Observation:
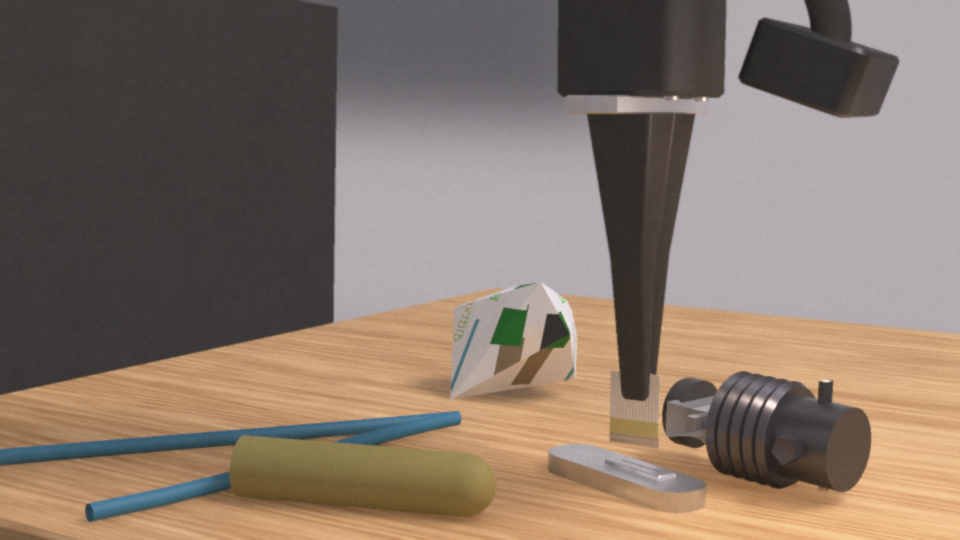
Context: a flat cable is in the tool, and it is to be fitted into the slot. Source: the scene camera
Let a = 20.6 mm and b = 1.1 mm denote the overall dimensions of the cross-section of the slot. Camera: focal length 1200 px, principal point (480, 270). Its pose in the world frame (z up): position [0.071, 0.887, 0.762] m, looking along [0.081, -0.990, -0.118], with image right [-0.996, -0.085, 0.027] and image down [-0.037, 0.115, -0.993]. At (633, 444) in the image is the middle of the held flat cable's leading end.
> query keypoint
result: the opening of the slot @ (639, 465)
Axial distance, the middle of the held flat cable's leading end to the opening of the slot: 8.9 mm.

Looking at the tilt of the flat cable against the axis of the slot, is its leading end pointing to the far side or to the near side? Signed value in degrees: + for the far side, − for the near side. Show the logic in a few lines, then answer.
Leading end at (633, 444)
10 mm back along its center line: (634, 419)
If it were straight, that would be at (634, 419)
The difference has a component of 0.1 px to the near side
At about 0.61 px/mm, that's 0.1 / 0.61 = 0.2 mm
Its upper end leans asin(0.2 / 10) = 1° that way, so its leading end points to the far side
So: 1
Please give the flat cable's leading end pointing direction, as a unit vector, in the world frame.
[-0.03, -0.01, -1.00]
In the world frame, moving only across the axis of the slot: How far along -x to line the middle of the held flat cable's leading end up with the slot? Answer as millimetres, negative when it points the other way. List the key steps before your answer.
Move right ≈ 2.7 mm, along [-1.00, 0.06, 0.00]
Move to the far side ≈ 3.2 mm, along [-0.06, -1.00, 0.00]
x: 2.7 × -1.0 + 3.2 × -0.06 = -2.9 mm
So: 2.9
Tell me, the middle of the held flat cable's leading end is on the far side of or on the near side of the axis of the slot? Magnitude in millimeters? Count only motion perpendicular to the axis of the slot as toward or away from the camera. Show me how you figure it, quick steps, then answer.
Leading end at (633, 444), slot at (639, 465)
Gap along the axis ≈ 8.9 mm
Pushed straight in, it lands at (632, 467)
Its miss has a component of 2.2 px to the near side
Scale that way ≈ 0.7 px/mm
Offset = 2.2 / 0.7 = 3.1 mm
So: 3.1 mm to the near side
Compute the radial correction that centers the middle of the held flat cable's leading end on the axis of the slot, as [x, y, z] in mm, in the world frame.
[-2.9, -3.0, 0.0]
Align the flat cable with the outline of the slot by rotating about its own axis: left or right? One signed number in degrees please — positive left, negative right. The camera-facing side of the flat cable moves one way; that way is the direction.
23
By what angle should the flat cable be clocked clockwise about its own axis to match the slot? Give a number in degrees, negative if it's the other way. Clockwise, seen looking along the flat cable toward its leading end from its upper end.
23
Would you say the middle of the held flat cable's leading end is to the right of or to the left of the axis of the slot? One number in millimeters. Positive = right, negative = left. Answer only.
-2.7
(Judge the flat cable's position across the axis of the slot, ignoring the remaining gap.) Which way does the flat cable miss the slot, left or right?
left
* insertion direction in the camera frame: [-0.03, 0.99, 0.12]
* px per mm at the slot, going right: 2.6
